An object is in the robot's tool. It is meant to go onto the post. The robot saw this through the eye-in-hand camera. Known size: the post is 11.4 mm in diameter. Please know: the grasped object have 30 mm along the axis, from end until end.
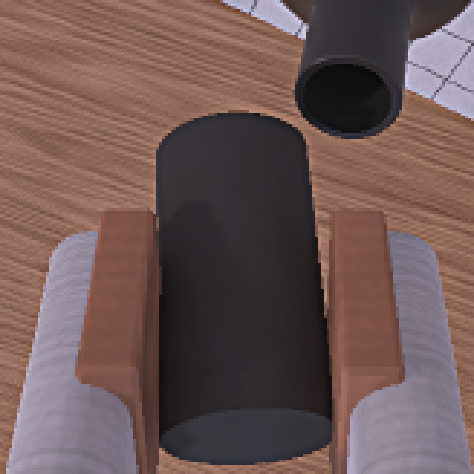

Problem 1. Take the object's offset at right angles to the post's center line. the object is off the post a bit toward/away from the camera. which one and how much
away, 6.6 mm

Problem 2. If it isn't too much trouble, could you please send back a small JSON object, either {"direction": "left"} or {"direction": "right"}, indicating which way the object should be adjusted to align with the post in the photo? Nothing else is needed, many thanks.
{"direction": "right"}

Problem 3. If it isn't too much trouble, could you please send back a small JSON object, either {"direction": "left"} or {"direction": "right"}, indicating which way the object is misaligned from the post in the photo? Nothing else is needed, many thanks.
{"direction": "left"}

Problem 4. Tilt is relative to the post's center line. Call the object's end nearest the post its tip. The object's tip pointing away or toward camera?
toward

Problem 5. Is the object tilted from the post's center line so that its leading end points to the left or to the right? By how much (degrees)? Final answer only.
15° left

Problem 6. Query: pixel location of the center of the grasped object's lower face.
[231, 151]

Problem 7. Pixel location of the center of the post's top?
[347, 99]

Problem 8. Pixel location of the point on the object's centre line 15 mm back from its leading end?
[239, 284]

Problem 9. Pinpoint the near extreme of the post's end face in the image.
[358, 57]

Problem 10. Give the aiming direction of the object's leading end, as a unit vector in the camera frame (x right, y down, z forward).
[-0.06, -0.79, 0.61]

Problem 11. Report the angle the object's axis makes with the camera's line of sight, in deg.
59

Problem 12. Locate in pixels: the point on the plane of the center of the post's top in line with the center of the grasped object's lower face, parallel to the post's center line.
[239, 122]

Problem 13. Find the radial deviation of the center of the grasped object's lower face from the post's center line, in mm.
12.5
